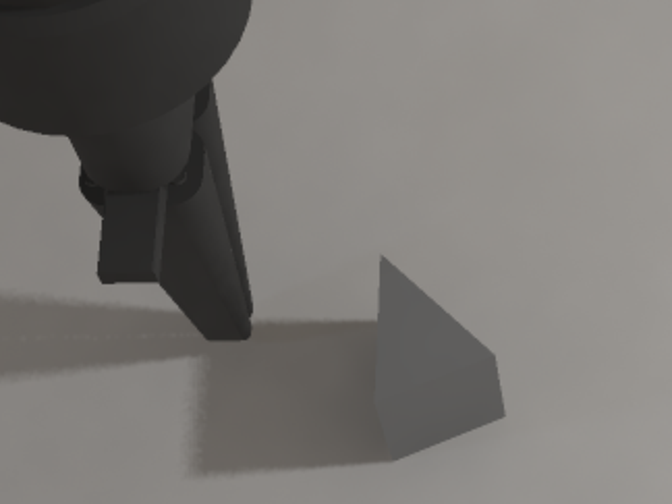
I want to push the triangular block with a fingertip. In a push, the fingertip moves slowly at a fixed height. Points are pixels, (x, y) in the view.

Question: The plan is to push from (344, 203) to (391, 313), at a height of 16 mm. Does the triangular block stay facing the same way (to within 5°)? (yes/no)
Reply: yes
